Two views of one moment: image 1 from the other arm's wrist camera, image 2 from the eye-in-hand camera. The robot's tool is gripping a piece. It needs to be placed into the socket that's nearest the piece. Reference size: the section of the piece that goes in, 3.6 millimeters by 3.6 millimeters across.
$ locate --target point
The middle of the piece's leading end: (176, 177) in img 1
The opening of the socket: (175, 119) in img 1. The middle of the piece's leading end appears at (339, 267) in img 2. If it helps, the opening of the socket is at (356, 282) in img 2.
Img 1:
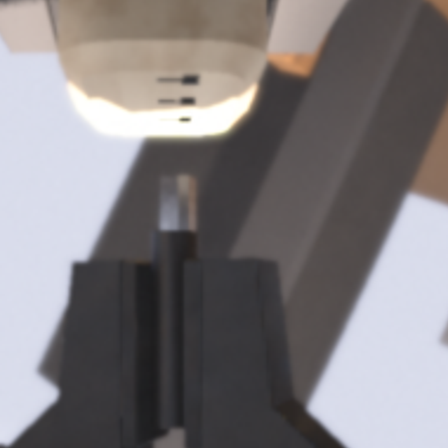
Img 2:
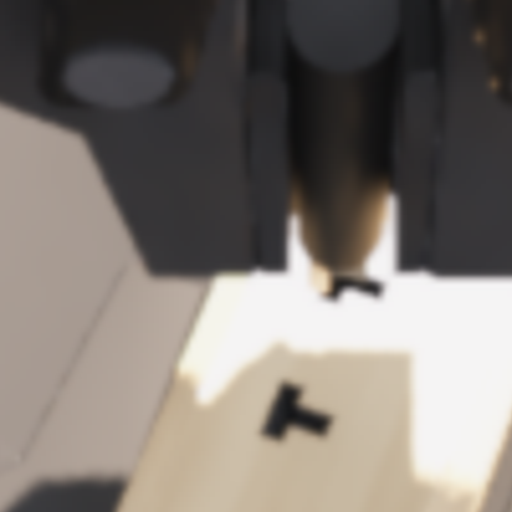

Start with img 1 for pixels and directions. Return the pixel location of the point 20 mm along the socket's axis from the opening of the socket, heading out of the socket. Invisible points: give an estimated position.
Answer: (175, 289)
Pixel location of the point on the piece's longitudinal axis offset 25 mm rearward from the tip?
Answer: (175, 397)
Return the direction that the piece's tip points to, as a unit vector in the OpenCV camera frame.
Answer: [0.00, -1.00, 0.00]
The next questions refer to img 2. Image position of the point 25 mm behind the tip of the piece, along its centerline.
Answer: (343, 46)
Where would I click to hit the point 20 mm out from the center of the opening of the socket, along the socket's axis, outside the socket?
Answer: (359, 125)
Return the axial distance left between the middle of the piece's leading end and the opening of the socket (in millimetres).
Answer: 7.2 mm
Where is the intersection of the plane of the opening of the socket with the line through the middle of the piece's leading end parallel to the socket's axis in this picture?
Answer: (339, 317)
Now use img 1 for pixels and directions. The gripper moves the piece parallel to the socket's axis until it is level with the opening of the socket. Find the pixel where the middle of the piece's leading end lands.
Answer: (176, 115)
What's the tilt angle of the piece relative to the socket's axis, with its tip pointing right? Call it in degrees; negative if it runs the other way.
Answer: 0.3
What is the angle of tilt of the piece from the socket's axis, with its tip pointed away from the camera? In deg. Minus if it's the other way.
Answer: 0.0
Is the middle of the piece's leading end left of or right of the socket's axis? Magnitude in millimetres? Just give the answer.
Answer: right, 0.1 mm
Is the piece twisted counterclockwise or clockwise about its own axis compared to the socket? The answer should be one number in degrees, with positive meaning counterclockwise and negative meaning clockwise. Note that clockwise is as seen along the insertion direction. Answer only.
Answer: 14.1
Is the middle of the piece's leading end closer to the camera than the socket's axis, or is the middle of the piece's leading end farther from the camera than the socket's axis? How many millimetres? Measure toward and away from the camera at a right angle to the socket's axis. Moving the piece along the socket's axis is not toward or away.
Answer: closer, 2.7 mm
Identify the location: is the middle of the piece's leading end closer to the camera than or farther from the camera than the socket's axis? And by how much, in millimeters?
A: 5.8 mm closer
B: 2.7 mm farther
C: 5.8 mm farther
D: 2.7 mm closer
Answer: D
